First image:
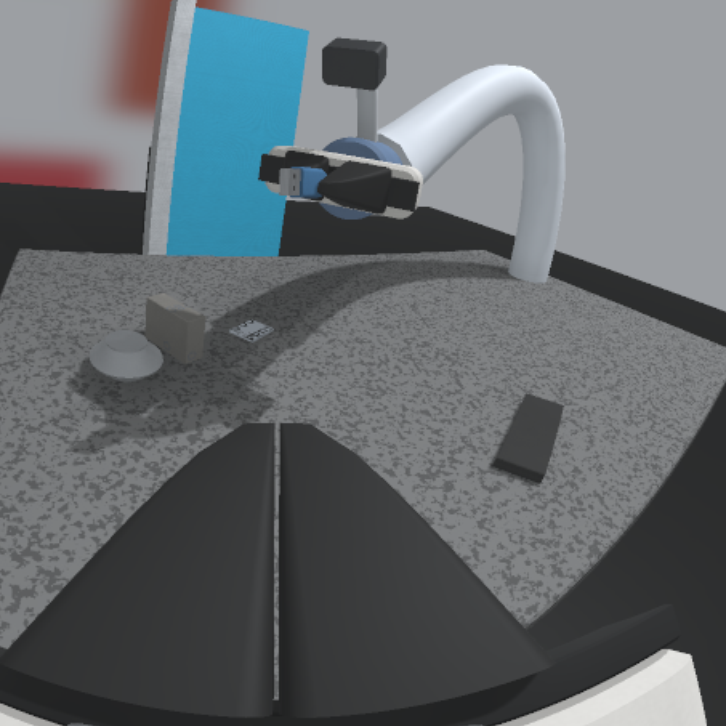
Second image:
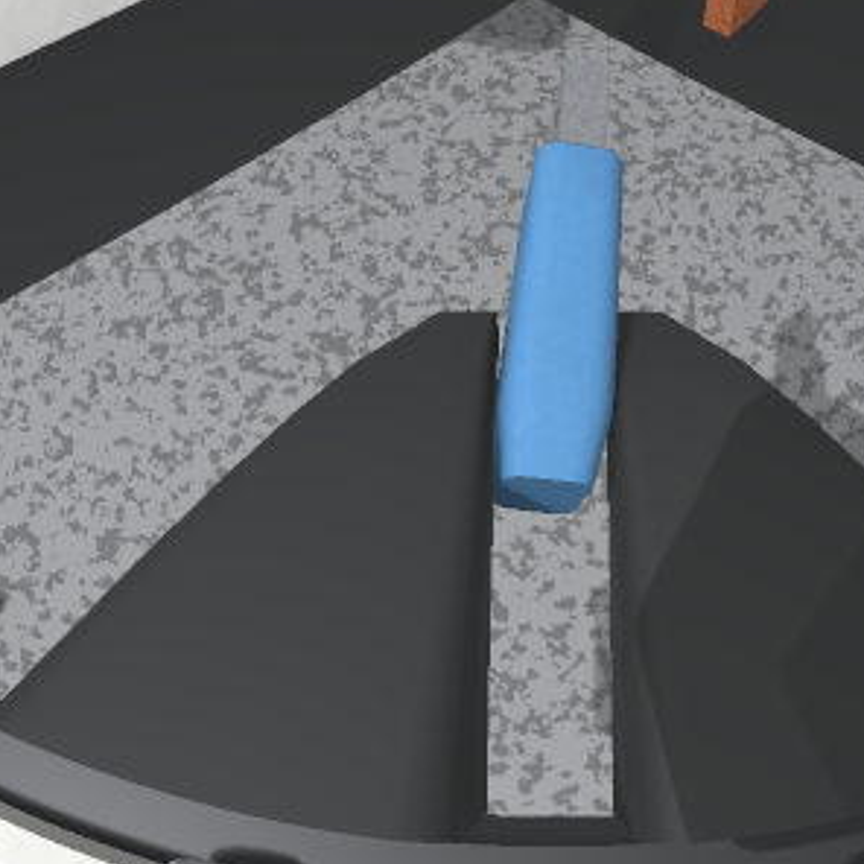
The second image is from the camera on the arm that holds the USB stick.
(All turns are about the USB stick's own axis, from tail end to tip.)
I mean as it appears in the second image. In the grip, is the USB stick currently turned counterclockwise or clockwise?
Clockwise

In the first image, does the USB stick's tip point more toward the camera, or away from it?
Toward
